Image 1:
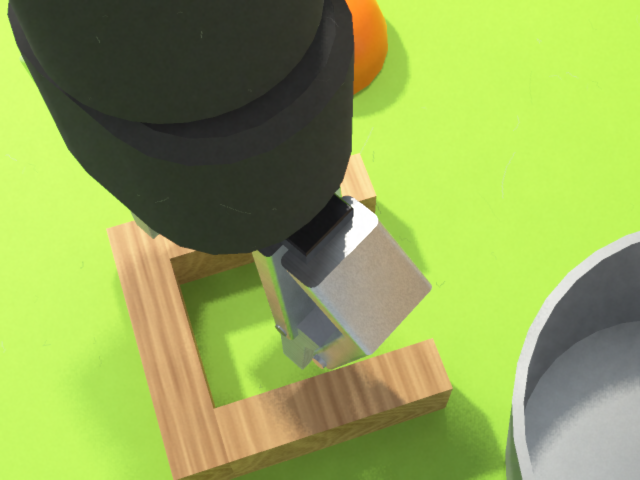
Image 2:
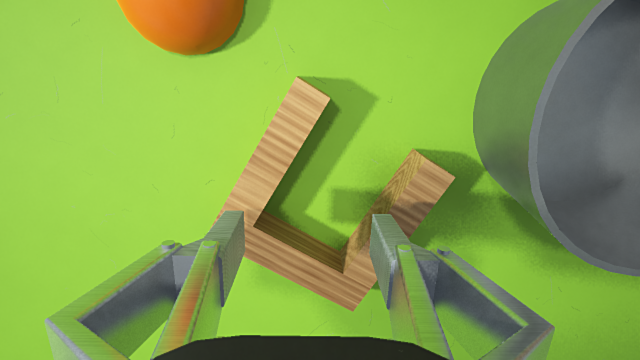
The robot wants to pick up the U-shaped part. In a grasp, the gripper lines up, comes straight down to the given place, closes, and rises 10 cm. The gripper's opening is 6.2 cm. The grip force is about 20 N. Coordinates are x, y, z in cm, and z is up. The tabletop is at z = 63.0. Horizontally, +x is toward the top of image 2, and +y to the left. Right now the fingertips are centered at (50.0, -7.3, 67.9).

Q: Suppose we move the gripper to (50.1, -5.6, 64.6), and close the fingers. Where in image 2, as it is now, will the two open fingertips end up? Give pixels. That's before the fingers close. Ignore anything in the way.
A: (225, 204) and (332, 207)

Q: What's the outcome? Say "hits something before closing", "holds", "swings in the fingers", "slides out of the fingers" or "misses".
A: hits something before closing

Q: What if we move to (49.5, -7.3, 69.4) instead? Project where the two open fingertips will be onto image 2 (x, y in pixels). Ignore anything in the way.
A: (239, 256) and (375, 259)

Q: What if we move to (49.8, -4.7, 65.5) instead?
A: (206, 216) and (317, 218)

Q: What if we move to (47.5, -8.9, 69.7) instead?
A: (274, 298) and (407, 300)

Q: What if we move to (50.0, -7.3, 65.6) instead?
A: (252, 212) and (363, 215)

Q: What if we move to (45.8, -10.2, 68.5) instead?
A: (304, 310) and (424, 311)

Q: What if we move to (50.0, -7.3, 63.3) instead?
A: (258, 198) and (358, 200)

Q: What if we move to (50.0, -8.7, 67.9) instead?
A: (272, 231) and (397, 234)
